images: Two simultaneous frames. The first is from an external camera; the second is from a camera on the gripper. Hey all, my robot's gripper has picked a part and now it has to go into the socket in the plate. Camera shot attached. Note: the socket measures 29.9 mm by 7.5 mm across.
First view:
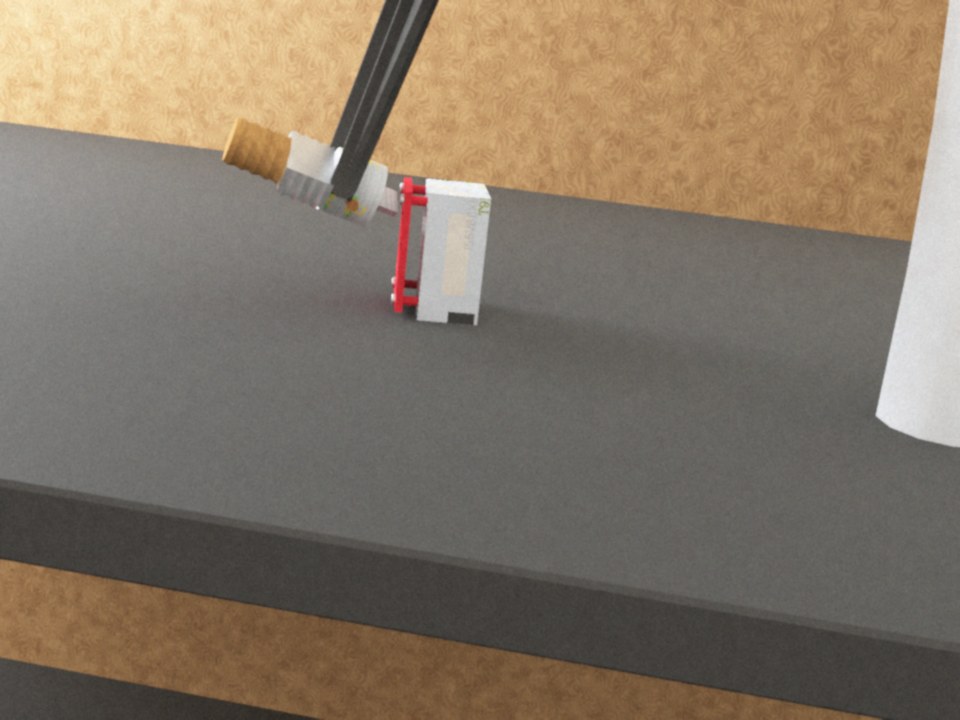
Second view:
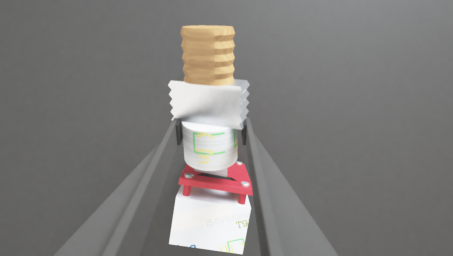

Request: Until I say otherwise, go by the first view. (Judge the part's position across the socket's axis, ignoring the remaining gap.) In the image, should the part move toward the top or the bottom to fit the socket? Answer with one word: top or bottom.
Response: bottom

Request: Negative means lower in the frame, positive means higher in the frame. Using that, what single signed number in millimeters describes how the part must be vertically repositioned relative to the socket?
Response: -3 mm

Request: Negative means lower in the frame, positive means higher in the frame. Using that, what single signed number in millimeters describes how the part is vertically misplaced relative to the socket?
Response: +3 mm

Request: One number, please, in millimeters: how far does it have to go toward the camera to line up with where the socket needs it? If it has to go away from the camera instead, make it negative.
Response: -5 mm

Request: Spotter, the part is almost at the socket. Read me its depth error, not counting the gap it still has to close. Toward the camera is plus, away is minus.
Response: +5 mm

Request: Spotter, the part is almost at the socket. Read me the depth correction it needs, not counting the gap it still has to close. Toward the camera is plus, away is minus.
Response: -5 mm

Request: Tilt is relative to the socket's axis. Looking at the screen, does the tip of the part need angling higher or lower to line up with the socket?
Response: Higher

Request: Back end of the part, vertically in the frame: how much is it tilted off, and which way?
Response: 16°, up

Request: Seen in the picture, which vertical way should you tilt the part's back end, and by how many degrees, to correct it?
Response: Down, 16°

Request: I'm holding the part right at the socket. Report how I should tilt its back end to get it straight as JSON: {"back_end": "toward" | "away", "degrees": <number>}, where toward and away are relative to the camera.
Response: {"back_end": "away", "degrees": 13}
